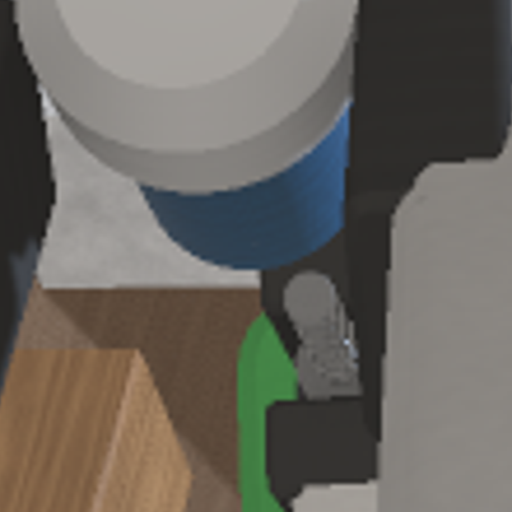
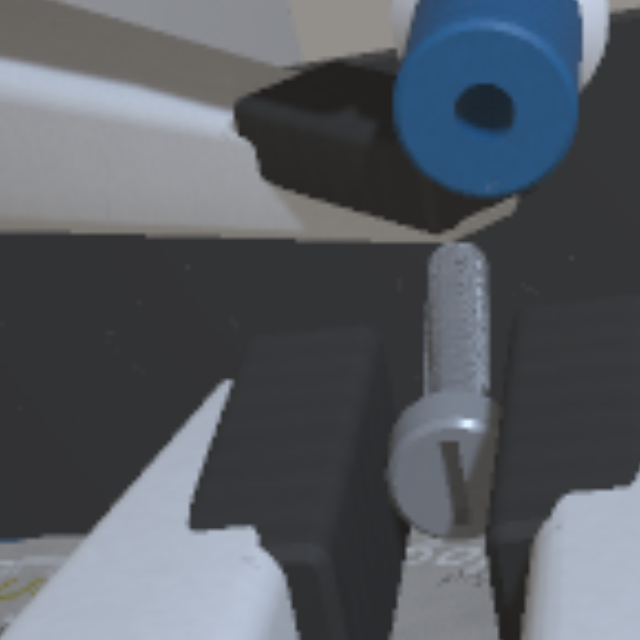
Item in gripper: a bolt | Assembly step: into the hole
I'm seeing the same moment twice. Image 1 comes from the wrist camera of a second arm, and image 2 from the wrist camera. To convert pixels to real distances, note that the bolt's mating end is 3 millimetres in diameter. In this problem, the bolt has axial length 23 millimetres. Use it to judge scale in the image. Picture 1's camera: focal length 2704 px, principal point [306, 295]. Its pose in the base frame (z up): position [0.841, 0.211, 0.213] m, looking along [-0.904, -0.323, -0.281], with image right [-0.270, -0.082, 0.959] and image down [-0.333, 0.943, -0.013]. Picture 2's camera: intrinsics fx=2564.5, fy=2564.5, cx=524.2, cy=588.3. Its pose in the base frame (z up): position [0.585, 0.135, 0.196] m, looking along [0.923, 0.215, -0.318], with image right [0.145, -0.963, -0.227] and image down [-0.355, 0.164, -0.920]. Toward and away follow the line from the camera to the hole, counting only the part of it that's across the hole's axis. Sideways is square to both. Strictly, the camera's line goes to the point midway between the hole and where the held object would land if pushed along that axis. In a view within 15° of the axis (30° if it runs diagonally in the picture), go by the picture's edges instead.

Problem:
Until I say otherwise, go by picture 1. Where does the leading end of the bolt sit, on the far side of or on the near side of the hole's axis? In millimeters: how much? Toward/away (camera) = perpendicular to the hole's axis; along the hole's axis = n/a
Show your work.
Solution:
Picture 1: tip at [309, 296], hole at [254, 164]
Picture 2: tip at [458, 268], hole at [484, 112]
Let g be the gap along the axis, d the offset away from picture 1's camera, and s the offset to the right in picture 1
s ≈ 0.2 mm
In picture 1 it looks 7.9 mm out along the axis: 0.34 g - 0.94 d = 7.9
In picture 2 it looks -0.1 mm across the axis (right is positive): 1.0 d + 0.02 s = -0.1
Solving: g = 22.9 mm, d = -0.1 mm
=> 0.1 mm to the near side
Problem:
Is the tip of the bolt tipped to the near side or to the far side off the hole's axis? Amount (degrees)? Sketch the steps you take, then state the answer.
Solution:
Tip at [309, 296]
20 mm back along its center line: [340, 364]
If it were straight, that would be at [342, 382]
The difference has a component of 17.4 px to the far side
At about 15.5 px/mm, that's 17.4 / 15.5 = 1.1 mm
Its tail end leans asin(1.1 / 20) = 3° that way, so its tip points to the near side
=> 3° to the near side
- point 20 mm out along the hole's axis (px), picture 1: [298, 280]
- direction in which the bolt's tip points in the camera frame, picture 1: [-0.10, -0.21, -0.97]
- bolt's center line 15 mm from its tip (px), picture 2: [456, 400]
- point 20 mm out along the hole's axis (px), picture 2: [463, 248]
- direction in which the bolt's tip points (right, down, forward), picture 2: [-0.02, -0.49, 0.87]
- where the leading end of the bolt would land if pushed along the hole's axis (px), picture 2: [483, 108]
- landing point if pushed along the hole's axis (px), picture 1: [259, 164]
